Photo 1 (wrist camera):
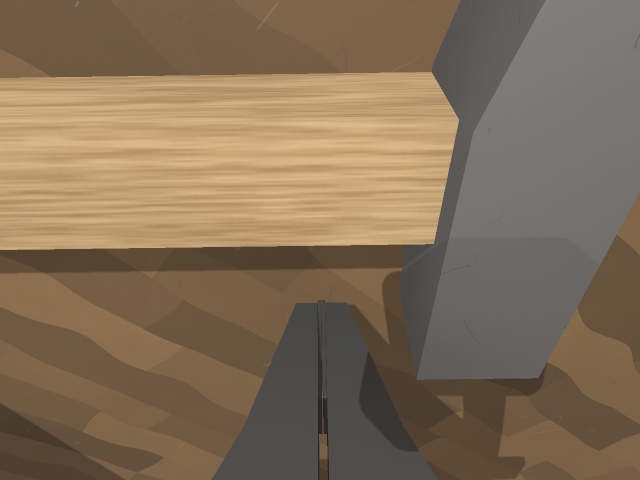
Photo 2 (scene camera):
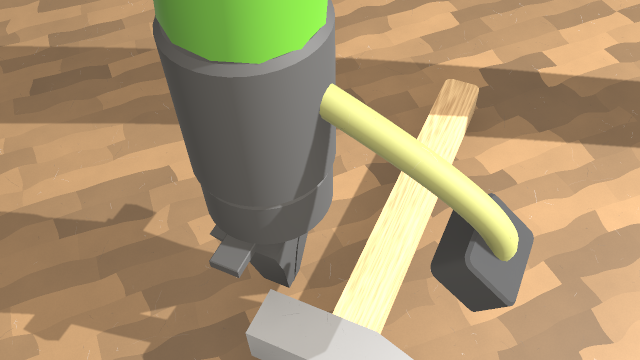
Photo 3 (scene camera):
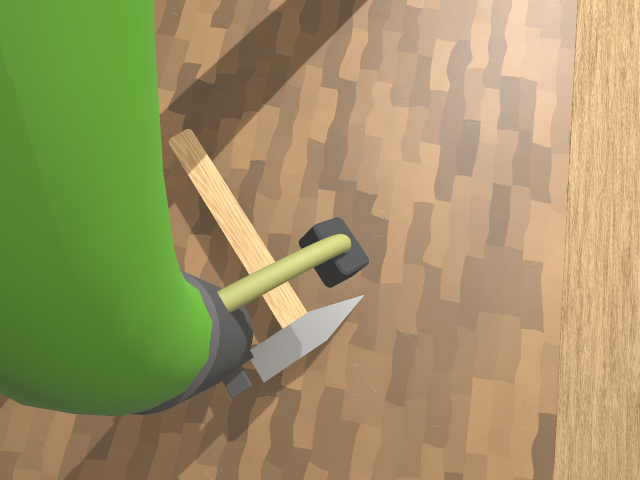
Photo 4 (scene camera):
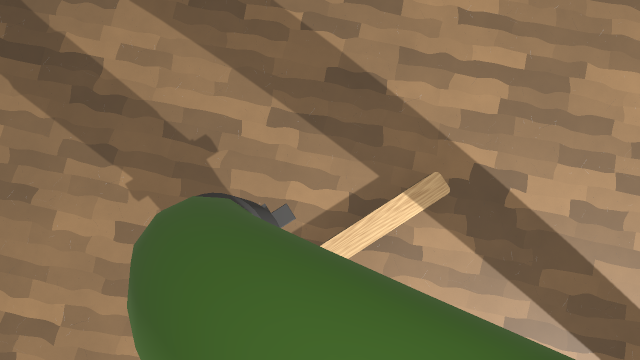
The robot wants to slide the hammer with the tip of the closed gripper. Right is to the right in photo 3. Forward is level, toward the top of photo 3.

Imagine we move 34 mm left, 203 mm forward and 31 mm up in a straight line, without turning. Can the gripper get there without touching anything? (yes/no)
no
